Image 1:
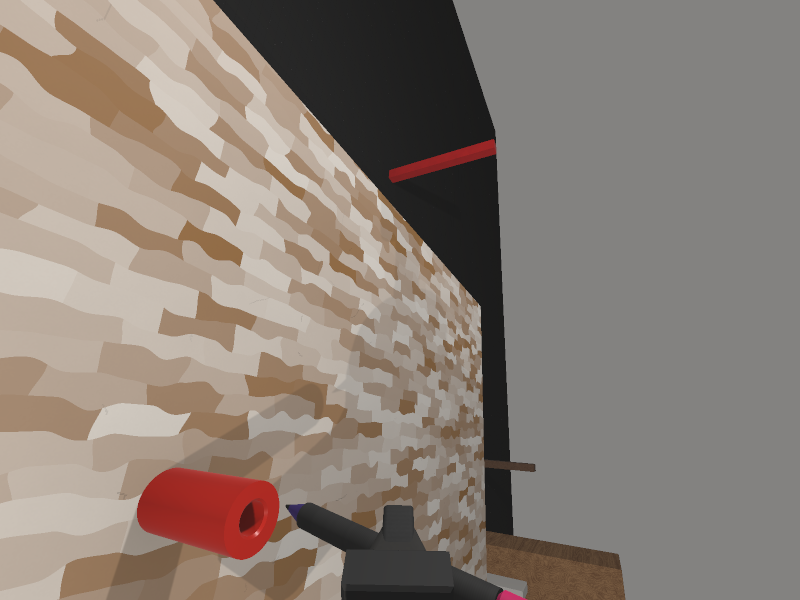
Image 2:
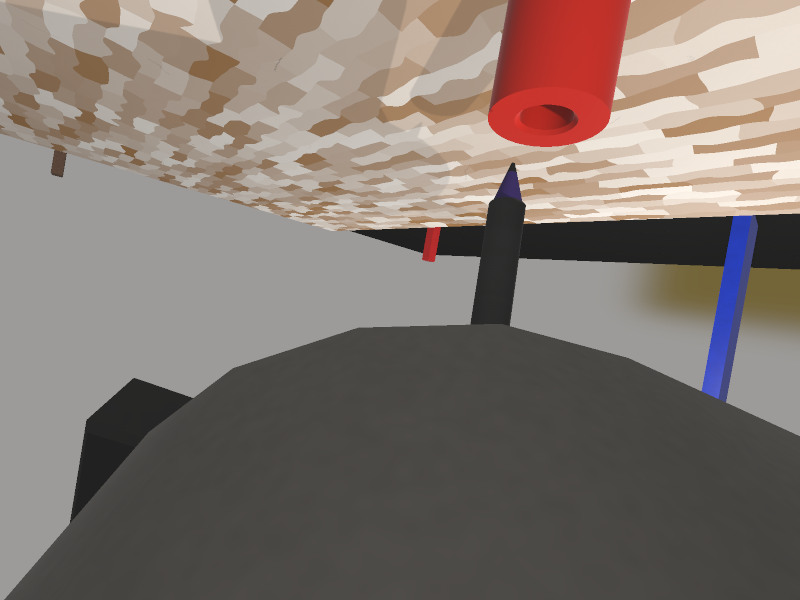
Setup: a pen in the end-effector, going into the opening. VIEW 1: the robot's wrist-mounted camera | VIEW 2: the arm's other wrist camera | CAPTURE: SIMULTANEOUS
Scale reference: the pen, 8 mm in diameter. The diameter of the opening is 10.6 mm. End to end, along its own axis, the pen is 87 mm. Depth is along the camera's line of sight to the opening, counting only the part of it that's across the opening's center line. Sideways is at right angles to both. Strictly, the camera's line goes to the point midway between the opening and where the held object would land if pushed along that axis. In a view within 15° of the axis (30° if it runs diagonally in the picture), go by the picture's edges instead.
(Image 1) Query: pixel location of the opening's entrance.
(253, 518)

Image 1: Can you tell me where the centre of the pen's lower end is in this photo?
(286, 505)

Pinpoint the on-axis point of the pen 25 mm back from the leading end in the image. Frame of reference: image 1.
(336, 530)

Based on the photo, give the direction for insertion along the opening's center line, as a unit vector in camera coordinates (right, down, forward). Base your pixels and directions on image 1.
[-0.89, 0.11, 0.44]

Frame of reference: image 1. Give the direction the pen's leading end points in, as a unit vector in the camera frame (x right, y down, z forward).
[-0.81, 0.02, 0.58]

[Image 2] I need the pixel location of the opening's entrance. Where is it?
(545, 121)

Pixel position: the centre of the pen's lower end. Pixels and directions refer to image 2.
(513, 163)

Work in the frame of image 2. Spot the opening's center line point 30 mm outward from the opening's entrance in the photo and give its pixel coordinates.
(519, 265)

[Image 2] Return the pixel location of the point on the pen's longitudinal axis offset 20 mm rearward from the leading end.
(501, 245)

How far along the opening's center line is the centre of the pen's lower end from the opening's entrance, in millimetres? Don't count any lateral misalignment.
6.1 mm

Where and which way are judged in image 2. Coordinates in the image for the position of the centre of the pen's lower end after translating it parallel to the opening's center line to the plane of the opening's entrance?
(517, 137)

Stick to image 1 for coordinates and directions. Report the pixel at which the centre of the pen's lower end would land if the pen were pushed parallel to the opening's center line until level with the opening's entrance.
(273, 503)

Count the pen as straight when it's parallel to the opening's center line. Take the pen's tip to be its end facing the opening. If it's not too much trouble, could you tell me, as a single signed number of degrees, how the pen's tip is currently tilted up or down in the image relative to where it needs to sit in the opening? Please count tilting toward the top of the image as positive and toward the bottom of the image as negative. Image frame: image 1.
+9°

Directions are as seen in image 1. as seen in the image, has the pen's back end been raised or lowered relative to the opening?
it's been lowered.

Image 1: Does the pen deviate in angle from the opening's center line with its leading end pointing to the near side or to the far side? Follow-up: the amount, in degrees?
far side, 5°

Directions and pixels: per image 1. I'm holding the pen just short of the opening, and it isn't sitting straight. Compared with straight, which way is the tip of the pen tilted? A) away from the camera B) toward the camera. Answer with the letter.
A

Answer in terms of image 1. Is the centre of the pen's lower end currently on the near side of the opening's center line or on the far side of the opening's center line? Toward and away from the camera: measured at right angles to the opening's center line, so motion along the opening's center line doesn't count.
far side

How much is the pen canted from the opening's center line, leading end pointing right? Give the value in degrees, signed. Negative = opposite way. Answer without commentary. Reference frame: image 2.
-2
